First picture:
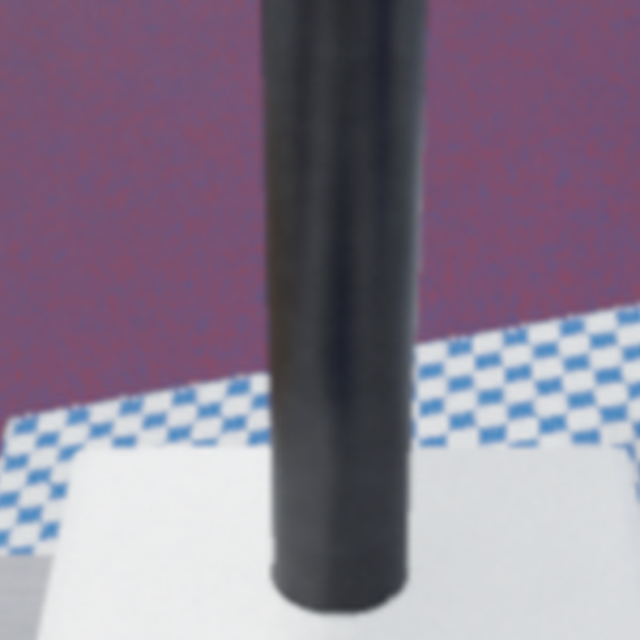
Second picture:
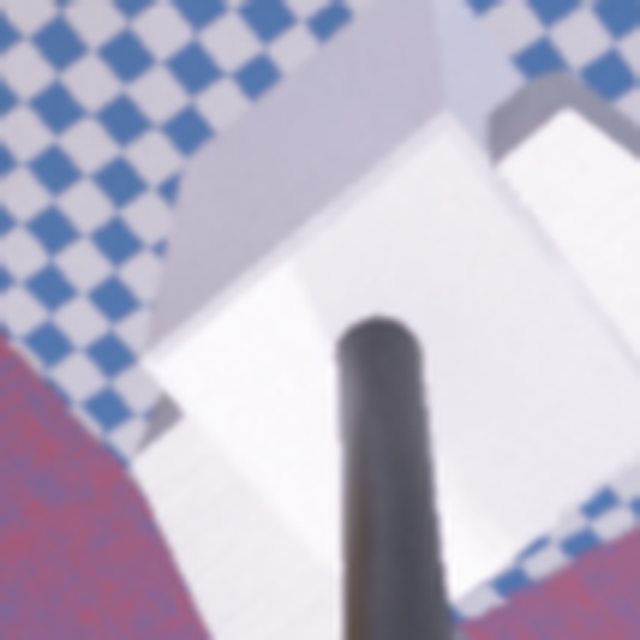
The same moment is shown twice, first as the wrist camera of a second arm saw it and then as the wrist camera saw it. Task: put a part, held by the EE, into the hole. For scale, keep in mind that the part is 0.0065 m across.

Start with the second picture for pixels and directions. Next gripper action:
It's lined up and straight, so guide it straight in.
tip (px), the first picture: [339, 566]
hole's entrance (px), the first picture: [339, 570]
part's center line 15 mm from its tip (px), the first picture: [341, 297]
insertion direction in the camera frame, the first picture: [0.00, 0.83, 0.55]
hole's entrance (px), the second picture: [378, 359]
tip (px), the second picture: [378, 360]
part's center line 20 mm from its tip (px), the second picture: [385, 457]
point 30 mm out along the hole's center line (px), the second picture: [381, 512]
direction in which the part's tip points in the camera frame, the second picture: [-0.05, -0.51, 0.86]
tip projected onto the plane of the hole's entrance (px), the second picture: [378, 359]
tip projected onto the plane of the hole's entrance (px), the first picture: [339, 570]
